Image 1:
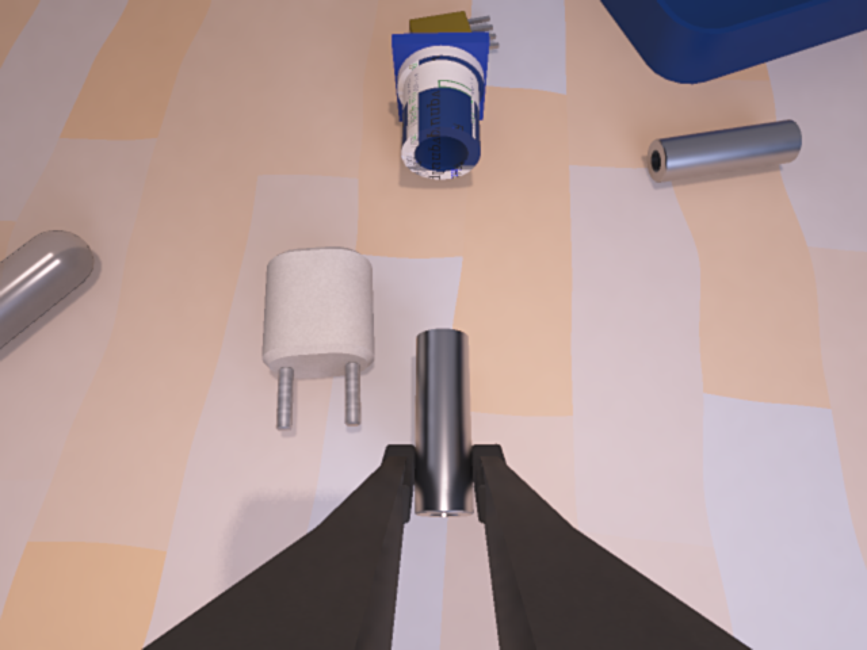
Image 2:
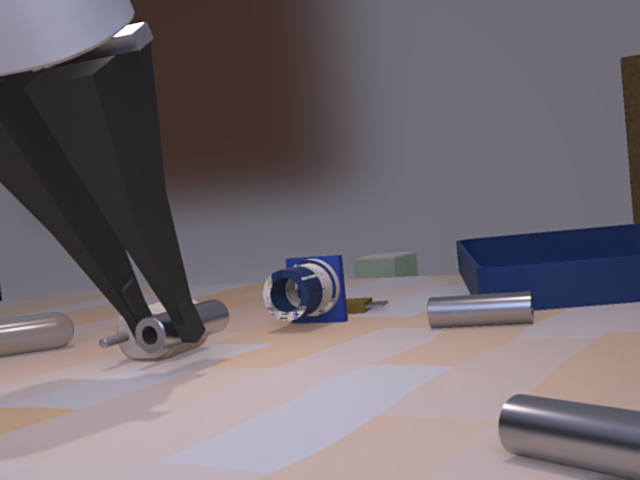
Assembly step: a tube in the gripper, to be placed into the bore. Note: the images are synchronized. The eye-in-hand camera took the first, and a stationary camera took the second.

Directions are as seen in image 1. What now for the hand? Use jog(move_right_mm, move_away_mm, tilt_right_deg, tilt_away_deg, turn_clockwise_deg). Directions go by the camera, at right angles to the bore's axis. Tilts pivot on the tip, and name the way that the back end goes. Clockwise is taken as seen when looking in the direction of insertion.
jog(0.0, 0.0, 0, 0, 0)
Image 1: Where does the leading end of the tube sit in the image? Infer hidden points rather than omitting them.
(442, 338)
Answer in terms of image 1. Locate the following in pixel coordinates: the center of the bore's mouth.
(441, 154)
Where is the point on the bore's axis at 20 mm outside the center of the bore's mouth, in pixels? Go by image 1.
(441, 206)
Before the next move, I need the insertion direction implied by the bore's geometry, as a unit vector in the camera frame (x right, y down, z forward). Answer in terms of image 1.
[0.00, -0.91, 0.41]
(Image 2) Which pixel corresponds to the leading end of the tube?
(215, 315)
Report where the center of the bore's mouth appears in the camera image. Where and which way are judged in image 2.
(285, 295)
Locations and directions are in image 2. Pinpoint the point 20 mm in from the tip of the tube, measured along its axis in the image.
(188, 323)
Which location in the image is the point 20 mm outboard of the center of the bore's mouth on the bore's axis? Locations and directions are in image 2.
(265, 301)
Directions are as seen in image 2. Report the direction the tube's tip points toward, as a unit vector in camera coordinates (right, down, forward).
[0.45, -0.09, 0.89]
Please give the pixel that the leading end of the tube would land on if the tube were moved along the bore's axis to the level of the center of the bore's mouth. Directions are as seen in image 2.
(285, 295)
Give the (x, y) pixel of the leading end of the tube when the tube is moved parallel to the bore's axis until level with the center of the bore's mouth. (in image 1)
(441, 154)
